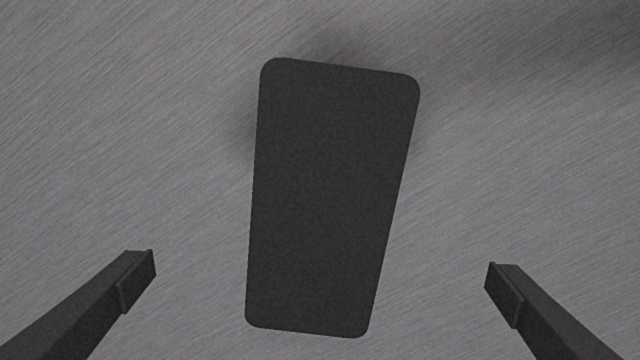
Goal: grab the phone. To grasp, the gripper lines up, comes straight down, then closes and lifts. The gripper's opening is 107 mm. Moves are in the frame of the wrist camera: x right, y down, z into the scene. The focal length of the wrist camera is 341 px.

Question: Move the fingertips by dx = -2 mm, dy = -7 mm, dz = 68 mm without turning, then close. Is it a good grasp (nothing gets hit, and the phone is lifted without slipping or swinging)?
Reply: Yes.
